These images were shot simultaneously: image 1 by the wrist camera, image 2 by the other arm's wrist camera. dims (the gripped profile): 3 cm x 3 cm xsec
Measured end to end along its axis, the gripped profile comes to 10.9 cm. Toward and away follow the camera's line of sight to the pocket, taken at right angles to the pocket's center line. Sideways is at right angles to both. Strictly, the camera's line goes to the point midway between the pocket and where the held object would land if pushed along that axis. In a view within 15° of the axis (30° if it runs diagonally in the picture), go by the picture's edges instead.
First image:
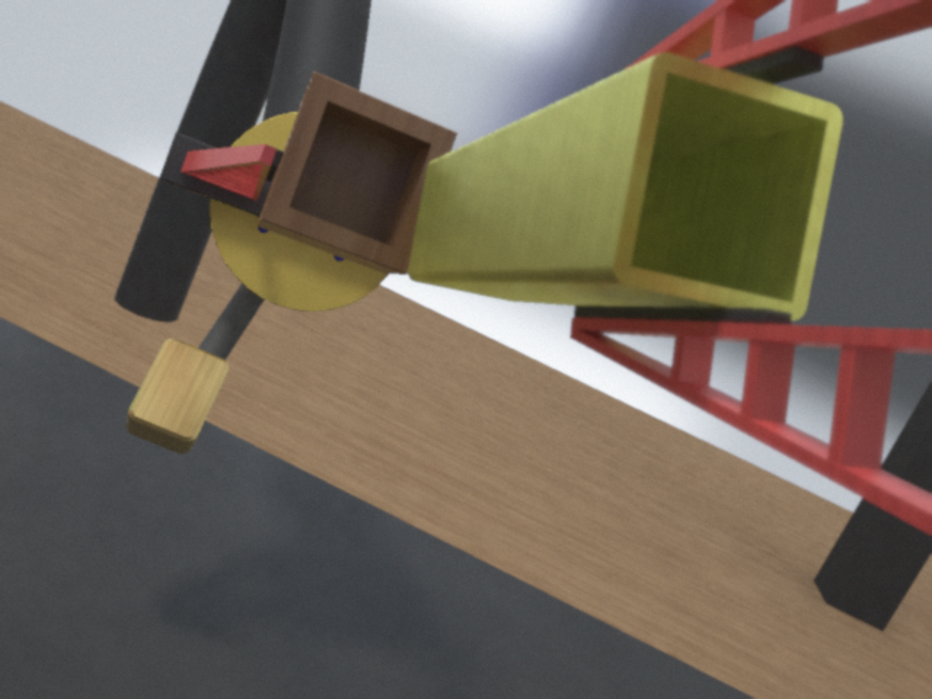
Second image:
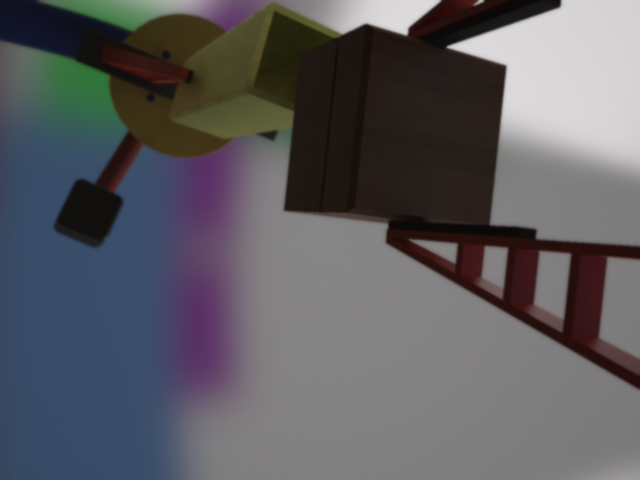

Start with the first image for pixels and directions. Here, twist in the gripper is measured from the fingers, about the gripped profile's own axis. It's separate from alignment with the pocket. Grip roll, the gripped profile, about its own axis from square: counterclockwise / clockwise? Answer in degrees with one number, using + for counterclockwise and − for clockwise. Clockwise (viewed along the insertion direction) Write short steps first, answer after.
Across its leading end, its midline runs from (464, 292) to (486, 172)
Square in the fingers, that would run from (466, 292) to (483, 171)
So it's rolled about 3° clockwise
Answer: -3

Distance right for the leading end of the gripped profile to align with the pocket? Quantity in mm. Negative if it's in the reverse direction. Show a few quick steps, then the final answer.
Leading end at (475, 232), pocket at (361, 175)
Gap along the axis ≈ 30.6 mm
Pushed straight in, it lands at (446, 236)
Its miss has a component of 84.6 px right
Scale that way ≈ 3.58 px/mm
Offset = 84.6 / 3.58 = 23.6 mm
Answer: -23.6

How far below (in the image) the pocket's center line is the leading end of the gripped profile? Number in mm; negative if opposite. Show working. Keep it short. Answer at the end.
Leading end at (475, 232), pocket at (361, 175)
Gap along the axis ≈ 30.6 mm
Pushed straight in, it lands at (446, 236)
Its miss has a component of 60.1 px toward the bottom of the picture
Scale that way ≈ 3.67 px/mm
Offset = 60.1 / 3.67 = 16.4 mm
Answer: 16.4

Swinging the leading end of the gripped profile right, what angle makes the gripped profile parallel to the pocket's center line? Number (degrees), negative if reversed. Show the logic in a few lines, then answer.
Leading end at (475, 232)
50 mm back along its center line: (555, 219)
If it were straight, that would be at (543, 221)
The difference has a component of 12.4 px right
At about 4.88 px/mm, that's 12.4 / 4.88 = 2.5 mm
Its rear end leans asin(2.5 / 50) = 3° that way, so its leading end points left
Answer: 3

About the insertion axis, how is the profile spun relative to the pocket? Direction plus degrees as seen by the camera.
CCW 9°
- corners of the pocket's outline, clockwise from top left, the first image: (327, 100), (431, 144), (394, 247), (289, 207)
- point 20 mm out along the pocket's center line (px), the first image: (372, 167)
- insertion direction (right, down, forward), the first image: [-0.25, -0.08, 0.96]
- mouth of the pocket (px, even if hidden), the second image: (357, 145)
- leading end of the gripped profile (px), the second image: (298, 63)
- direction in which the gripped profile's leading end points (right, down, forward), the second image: [0.44, 0.10, -0.90]
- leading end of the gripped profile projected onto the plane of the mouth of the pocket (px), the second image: (346, 42)
